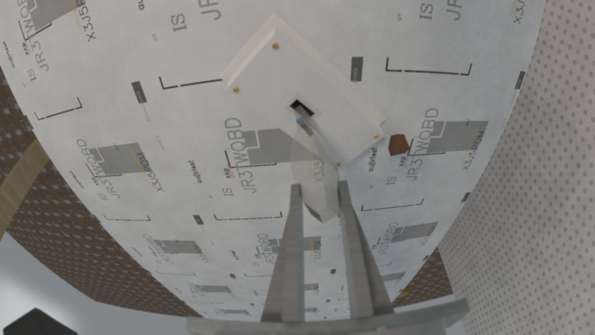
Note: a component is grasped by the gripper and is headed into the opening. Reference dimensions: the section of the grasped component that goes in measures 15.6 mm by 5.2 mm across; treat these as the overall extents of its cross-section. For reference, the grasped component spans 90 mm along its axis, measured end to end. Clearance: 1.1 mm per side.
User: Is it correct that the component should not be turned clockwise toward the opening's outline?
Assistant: Yes
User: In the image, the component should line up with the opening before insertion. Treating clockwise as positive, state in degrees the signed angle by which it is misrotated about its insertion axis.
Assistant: +9°
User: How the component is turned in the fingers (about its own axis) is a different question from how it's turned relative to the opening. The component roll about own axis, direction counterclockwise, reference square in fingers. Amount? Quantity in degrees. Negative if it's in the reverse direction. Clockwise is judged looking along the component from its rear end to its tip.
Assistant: +31
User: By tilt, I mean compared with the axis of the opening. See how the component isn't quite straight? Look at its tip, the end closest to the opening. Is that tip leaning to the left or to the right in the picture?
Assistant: Left
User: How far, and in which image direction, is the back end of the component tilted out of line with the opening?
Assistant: 3° to the right
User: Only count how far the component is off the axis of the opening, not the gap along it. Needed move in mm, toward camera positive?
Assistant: 2 mm
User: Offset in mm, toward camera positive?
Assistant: -2 mm
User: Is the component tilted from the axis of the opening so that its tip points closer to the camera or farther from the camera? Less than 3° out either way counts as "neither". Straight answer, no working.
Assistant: neither
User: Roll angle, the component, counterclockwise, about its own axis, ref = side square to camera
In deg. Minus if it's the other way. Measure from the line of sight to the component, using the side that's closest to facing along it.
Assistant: +26
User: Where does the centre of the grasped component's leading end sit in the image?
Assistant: (303, 113)
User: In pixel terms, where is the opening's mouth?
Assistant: (302, 109)
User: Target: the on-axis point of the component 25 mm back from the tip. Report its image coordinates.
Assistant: (307, 133)
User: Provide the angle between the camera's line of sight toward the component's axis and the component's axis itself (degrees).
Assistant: 32
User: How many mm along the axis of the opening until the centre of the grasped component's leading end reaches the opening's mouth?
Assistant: 3 mm
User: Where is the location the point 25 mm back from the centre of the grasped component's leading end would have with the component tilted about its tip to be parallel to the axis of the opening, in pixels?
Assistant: (306, 134)
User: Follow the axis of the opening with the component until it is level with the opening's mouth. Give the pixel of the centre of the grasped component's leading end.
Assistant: (303, 111)
